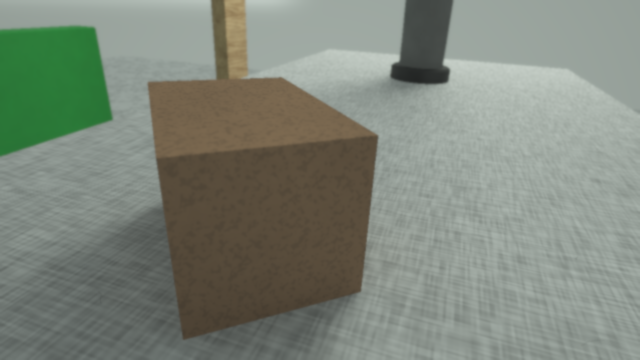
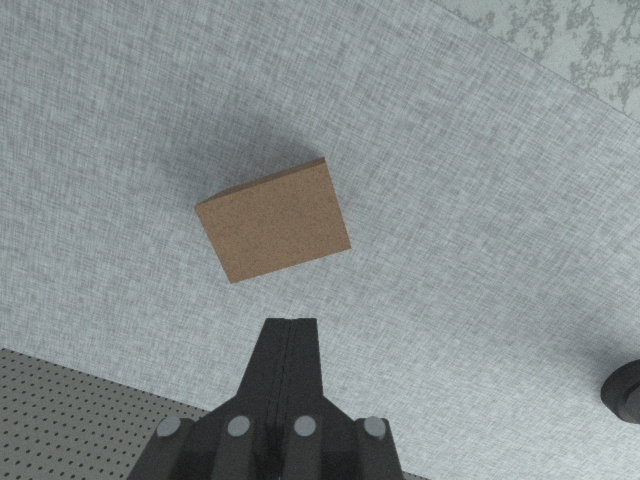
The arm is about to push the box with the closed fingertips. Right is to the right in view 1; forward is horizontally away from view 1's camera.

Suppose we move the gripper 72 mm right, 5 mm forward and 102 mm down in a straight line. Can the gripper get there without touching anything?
Yes
